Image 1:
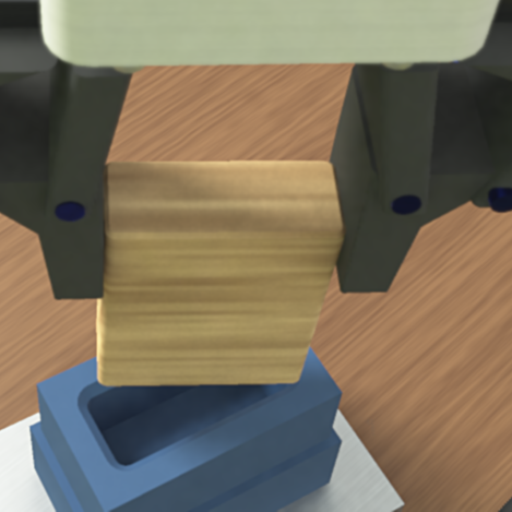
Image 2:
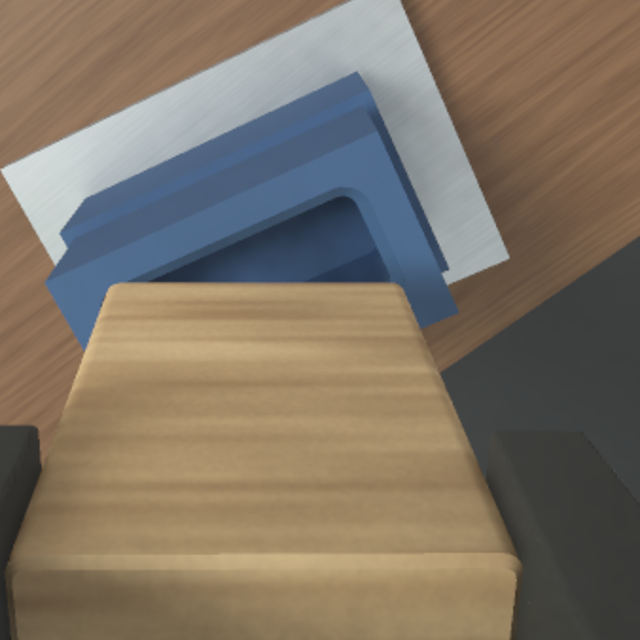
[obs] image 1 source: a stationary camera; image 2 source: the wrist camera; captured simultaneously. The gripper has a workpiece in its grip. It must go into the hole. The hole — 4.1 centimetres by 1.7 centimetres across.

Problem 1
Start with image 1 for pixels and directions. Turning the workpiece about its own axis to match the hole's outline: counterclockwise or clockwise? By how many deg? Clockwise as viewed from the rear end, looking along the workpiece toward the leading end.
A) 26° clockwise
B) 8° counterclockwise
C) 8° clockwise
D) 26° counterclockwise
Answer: D

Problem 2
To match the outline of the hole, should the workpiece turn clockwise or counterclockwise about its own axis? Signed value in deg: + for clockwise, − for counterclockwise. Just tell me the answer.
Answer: -26

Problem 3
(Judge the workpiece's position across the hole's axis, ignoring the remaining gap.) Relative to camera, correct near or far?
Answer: Near

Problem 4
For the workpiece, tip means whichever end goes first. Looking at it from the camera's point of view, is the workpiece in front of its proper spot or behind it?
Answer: behind

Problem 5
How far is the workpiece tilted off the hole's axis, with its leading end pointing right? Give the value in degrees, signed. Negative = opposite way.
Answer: -2

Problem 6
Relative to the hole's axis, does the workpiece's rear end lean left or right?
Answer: right

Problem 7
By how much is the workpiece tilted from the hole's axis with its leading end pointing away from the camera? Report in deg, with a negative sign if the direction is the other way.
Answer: 1
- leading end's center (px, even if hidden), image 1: (196, 350)
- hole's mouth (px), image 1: (189, 388)
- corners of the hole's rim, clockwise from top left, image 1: (83, 397), (252, 317), (294, 379), (121, 465)
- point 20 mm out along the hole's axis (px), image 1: (194, 338)
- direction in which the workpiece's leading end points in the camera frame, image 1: [-0.05, 0.63, 0.77]
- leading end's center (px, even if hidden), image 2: (255, 334)
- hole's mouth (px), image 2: (251, 297)
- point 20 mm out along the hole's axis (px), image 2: (247, 358)
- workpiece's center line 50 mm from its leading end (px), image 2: (263, 620)
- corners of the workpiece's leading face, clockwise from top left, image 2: (112, 286), (398, 285), (392, 380), (117, 381)
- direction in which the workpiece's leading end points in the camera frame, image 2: [-0.01, -0.30, 0.95]
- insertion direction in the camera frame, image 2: [0.03, -0.27, 0.96]
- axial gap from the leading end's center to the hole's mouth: 14 mm
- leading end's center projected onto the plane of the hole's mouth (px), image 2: (257, 293)
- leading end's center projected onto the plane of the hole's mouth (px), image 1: (193, 385)

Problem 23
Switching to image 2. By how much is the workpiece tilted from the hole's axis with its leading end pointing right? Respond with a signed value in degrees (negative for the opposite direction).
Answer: -2

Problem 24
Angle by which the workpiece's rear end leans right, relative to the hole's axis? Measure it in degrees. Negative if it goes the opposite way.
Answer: 2
